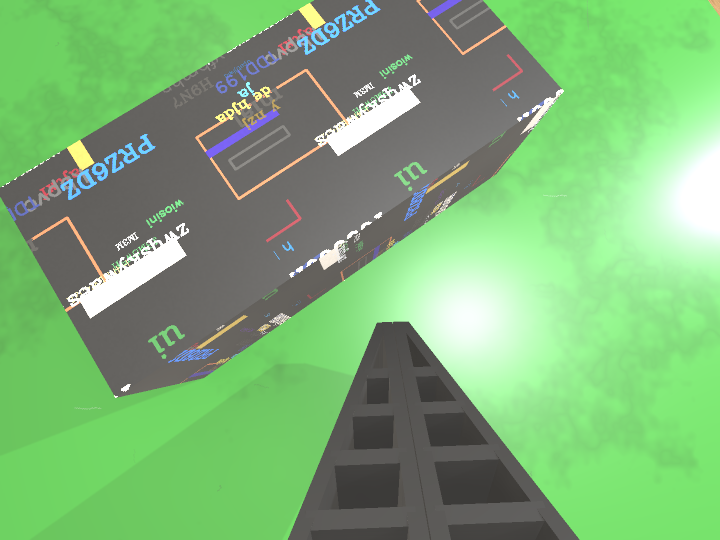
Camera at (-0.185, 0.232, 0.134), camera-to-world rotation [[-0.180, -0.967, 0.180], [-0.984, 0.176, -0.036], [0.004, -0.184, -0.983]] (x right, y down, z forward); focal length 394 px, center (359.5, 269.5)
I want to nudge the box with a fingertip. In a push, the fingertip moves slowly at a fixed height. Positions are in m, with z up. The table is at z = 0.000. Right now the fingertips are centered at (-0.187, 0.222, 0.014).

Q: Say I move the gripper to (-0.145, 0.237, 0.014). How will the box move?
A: It slides along with almost no turn.
